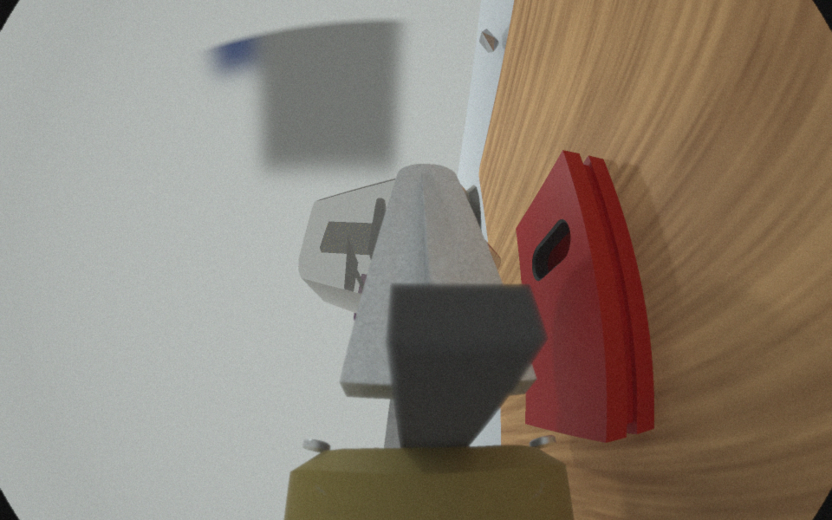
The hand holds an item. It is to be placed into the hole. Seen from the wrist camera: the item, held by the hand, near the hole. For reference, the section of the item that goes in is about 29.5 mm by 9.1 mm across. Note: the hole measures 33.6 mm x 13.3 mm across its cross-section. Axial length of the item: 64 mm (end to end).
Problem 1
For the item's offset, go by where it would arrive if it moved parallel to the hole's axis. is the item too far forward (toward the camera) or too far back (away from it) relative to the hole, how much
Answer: too far forward, 3 mm
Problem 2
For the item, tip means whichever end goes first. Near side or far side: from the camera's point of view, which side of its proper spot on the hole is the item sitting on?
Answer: Near side
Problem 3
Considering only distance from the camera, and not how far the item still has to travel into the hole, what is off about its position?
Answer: It is too close to the camera
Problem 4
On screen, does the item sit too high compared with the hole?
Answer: No
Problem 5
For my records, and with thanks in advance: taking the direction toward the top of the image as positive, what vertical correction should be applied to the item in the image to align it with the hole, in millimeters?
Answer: +7 mm
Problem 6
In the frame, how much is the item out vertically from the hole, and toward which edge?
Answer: 7 mm, toward the bottom edge
